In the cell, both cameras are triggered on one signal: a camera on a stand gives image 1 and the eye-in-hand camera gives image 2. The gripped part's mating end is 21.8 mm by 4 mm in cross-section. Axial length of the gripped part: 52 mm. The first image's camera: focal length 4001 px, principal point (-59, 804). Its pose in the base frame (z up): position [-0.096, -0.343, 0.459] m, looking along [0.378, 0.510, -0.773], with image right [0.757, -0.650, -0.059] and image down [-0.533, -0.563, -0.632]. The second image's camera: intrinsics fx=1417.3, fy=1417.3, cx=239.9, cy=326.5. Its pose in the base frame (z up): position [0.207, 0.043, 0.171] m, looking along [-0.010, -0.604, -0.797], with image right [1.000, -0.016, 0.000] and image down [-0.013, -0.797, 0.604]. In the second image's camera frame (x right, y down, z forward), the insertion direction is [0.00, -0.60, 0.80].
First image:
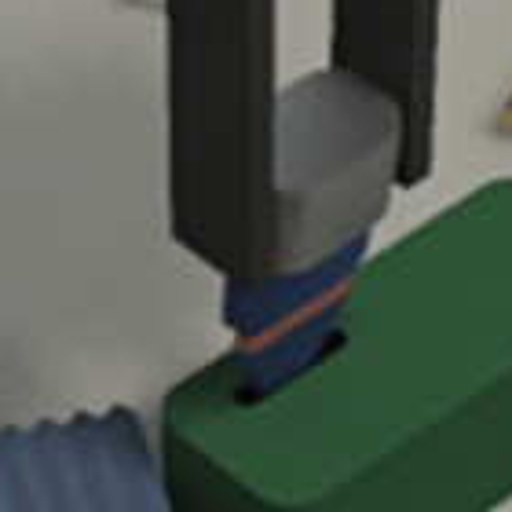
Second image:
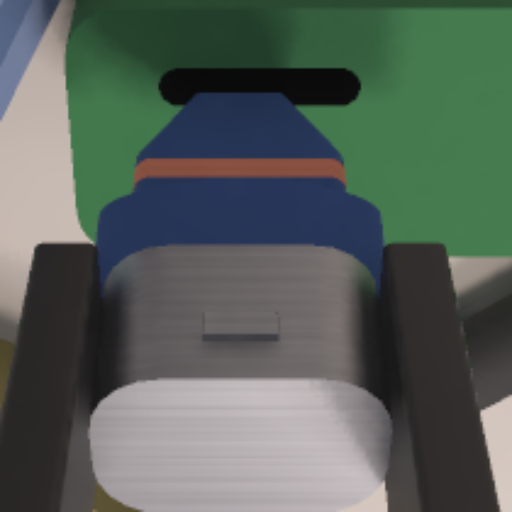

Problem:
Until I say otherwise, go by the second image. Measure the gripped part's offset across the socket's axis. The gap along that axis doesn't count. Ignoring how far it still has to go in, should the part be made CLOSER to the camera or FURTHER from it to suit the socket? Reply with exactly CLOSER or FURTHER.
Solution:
CLOSER
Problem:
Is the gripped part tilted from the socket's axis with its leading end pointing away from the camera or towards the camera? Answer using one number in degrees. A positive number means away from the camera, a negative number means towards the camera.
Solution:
-5.9
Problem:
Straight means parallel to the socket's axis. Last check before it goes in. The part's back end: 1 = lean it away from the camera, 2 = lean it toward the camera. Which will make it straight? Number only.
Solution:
2
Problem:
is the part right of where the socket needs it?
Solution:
no
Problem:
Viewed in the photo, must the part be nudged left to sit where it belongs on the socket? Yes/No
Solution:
No
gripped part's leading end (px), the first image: (284, 374)
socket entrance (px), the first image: (290, 368)
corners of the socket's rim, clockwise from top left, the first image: (225, 395), (332, 325), (354, 341), (247, 411)
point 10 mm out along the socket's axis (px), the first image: (290, 320)
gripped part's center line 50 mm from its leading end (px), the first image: (312, 139)
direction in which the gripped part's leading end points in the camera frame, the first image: [-0.01, 0.57, 0.82]
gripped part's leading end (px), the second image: (239, 100)
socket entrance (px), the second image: (259, 87)
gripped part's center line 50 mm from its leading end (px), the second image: (240, 431)
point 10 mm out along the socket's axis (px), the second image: (260, 131)
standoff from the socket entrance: 1 mm
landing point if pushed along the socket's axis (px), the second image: (239, 95)
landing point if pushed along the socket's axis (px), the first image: (284, 378)
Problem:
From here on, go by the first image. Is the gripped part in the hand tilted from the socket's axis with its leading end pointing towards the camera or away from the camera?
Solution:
away
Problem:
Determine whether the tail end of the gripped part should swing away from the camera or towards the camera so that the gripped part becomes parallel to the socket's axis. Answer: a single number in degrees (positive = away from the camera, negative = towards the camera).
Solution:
4.2
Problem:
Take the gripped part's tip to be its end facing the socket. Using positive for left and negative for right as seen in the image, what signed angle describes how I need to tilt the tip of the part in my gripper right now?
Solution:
-4.1°
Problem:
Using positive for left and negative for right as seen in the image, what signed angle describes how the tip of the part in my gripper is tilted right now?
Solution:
4.1°
